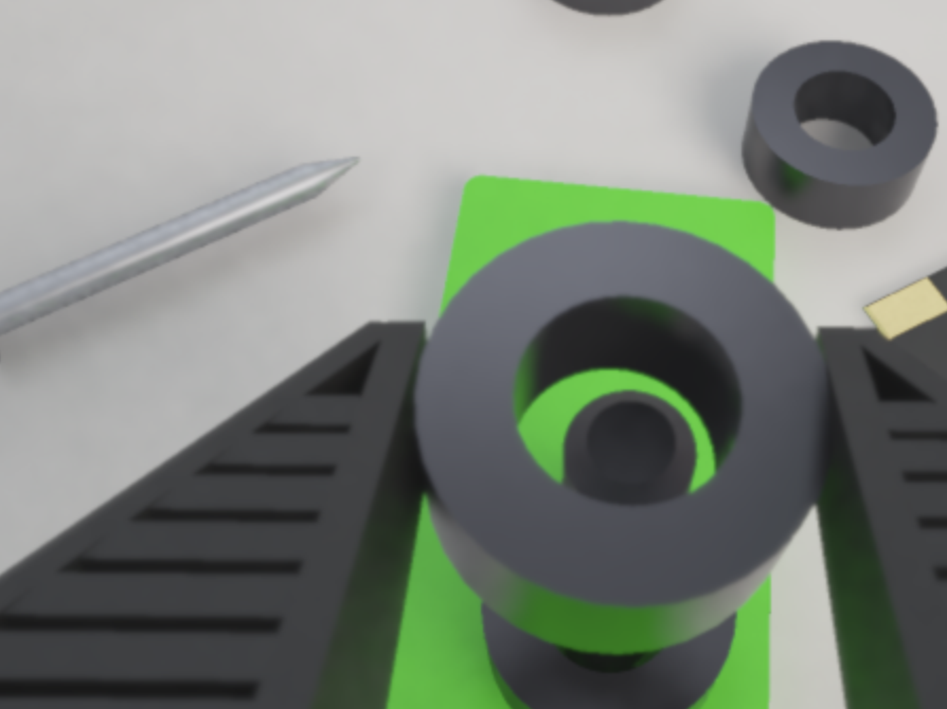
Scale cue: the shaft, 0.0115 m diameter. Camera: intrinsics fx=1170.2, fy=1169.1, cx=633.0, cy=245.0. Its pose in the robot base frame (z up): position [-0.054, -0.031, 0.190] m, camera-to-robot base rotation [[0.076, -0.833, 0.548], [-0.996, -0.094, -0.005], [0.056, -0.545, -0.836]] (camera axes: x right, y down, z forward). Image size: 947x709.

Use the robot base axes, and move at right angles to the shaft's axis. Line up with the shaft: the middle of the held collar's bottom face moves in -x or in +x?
+x
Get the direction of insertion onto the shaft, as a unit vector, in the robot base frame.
[0.00, 0.00, -1.00]
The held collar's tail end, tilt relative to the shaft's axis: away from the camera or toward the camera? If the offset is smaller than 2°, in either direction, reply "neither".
neither
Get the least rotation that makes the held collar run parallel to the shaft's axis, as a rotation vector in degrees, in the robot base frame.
[-3, 0, 0]
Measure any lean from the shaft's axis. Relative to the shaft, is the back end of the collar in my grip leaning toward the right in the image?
Yes
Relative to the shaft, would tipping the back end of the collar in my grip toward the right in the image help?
No
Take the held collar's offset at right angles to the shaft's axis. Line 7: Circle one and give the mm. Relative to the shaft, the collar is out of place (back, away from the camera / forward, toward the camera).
Forward, toward the camera, 3.4 mm
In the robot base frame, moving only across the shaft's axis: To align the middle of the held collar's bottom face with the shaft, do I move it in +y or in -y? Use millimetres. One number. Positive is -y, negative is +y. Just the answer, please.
1.4
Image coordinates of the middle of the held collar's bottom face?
(612, 462)
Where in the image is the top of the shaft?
(631, 441)
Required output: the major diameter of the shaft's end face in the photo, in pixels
90
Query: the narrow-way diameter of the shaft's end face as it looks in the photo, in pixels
83
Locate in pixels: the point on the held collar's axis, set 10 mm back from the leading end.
(625, 410)
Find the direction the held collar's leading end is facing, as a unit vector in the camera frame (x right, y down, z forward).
[-0.10, 0.53, 0.84]
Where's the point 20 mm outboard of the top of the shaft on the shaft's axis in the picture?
(647, 323)
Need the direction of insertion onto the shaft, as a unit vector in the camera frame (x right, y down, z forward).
[-0.06, 0.55, 0.84]
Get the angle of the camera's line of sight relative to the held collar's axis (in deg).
23
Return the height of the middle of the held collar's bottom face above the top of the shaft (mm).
3.1
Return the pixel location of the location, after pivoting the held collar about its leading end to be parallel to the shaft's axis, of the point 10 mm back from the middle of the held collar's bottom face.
(618, 408)
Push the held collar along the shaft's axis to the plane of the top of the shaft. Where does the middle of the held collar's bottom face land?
(611, 477)
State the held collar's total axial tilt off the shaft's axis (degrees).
3
